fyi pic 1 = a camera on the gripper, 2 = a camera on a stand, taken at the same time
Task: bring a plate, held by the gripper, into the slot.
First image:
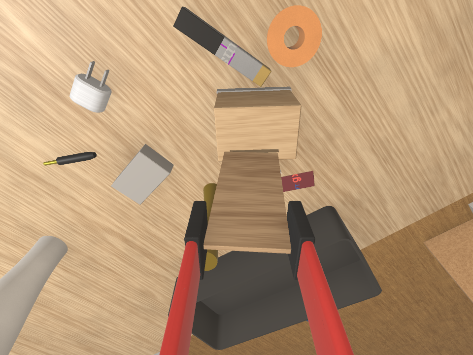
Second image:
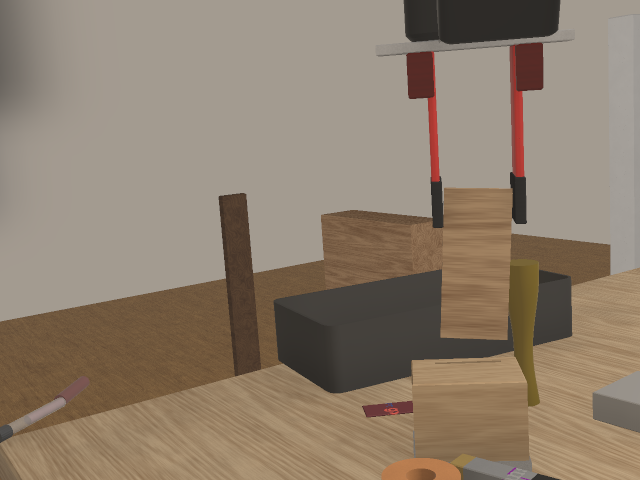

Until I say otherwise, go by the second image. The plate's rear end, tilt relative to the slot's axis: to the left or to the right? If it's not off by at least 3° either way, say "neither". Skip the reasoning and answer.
right
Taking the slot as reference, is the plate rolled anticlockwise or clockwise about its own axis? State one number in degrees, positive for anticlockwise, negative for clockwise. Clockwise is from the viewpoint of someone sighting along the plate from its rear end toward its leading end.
-1.8
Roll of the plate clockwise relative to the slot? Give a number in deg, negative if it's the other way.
1.8
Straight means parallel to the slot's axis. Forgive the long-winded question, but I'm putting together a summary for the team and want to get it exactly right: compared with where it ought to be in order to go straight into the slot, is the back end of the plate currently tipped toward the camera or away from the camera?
Away
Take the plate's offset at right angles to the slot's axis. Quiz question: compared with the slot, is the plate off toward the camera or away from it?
Toward it
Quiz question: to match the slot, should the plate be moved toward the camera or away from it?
Away from it
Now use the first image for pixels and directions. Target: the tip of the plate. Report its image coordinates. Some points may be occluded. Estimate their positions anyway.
(250, 153)
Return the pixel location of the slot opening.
(254, 151)
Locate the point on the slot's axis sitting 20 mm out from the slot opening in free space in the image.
(256, 162)
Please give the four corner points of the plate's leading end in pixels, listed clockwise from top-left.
(224, 151), (277, 153), (277, 156), (224, 154)
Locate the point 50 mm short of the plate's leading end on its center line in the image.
(249, 193)
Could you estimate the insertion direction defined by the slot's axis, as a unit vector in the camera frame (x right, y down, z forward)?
[0.00, -0.53, 0.85]
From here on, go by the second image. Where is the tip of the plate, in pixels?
(473, 338)
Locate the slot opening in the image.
(467, 362)
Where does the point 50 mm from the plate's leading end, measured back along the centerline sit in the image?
(476, 258)
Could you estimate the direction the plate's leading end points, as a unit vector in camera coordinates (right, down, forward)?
[0.00, 0.99, 0.14]
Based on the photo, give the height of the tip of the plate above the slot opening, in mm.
17 mm
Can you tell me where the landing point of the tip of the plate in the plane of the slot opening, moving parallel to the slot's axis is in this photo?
(474, 365)
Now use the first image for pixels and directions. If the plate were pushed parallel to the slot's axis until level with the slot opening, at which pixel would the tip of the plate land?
(249, 144)
